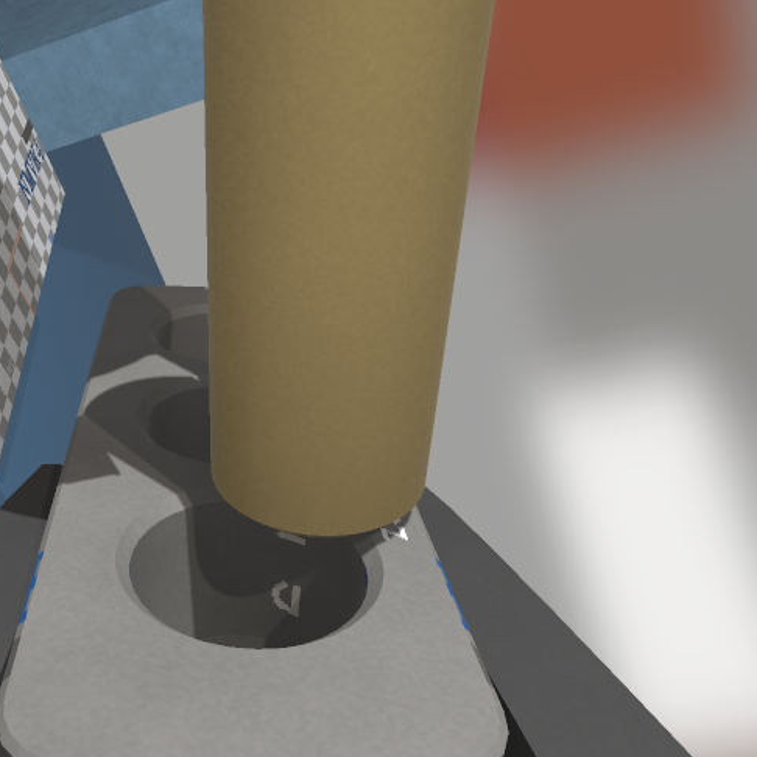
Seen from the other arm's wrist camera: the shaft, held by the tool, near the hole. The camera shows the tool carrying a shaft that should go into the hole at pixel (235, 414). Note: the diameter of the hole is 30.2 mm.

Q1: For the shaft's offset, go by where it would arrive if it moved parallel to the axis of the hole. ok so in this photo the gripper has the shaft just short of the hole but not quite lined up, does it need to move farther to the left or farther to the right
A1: farther to the left
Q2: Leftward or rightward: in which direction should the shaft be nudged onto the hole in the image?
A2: Leftward
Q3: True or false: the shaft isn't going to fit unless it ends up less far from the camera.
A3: False
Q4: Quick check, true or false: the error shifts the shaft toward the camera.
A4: True
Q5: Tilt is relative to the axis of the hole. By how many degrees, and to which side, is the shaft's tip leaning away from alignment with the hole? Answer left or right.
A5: 2.1 degrees, right
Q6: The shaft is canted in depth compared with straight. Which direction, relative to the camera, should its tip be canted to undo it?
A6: Toward the camera
